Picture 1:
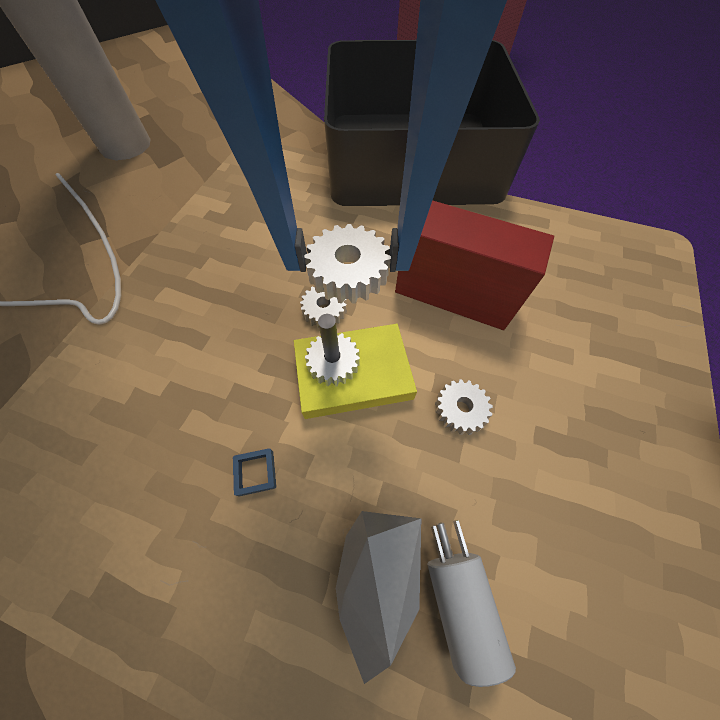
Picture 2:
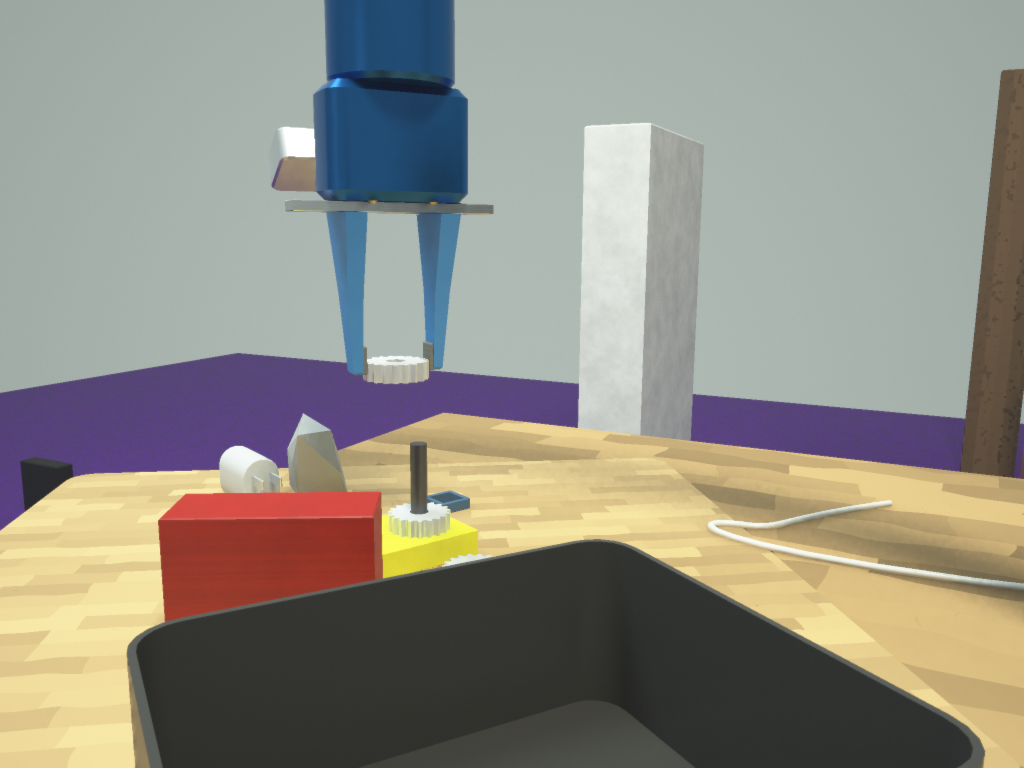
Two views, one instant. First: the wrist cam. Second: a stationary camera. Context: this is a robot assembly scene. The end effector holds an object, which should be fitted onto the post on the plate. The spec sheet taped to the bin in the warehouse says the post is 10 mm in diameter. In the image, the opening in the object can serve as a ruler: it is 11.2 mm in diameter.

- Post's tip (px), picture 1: [326, 320]
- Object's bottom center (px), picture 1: [348, 270]
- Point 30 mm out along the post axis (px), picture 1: [321, 285]
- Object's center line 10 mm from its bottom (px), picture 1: [347, 254]
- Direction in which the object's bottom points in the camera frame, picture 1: [0.00, 0.46, 0.89]
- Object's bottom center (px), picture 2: [395, 378]
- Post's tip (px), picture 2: [418, 443]
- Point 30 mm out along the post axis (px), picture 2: [417, 393]
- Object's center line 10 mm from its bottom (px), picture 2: [395, 361]
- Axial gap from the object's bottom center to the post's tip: 39.7 mm
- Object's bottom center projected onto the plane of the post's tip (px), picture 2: [397, 446]
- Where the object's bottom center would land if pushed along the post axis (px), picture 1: [350, 320]
